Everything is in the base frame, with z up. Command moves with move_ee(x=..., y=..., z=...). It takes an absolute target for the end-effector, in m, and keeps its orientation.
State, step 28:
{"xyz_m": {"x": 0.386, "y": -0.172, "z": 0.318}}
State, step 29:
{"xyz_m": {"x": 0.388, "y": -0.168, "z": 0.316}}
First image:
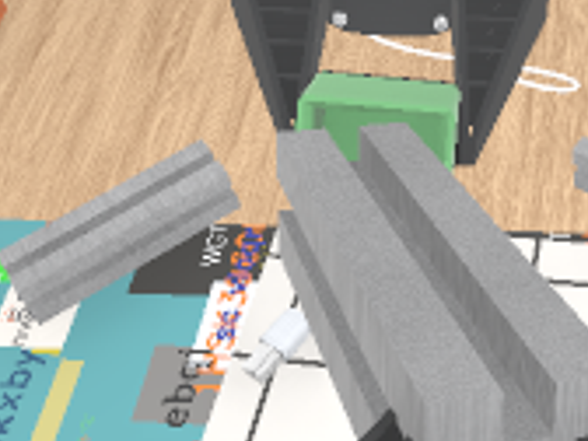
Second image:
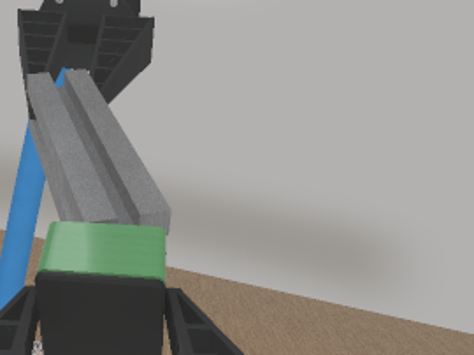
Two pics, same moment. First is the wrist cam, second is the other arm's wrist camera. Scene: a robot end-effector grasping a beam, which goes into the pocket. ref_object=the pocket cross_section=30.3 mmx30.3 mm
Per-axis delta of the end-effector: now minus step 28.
{"x": 0.002, "y": 0.004, "z": -0.002}
